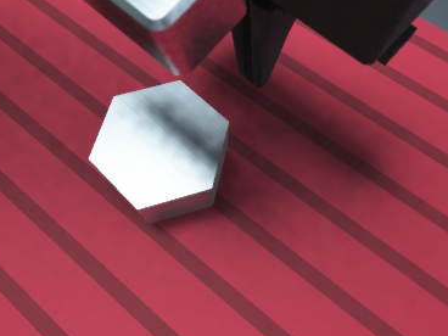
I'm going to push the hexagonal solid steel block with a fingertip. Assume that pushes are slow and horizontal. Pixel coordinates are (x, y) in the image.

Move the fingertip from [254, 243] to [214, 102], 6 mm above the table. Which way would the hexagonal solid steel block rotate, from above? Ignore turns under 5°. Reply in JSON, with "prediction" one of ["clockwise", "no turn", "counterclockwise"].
{"prediction": "counterclockwise"}
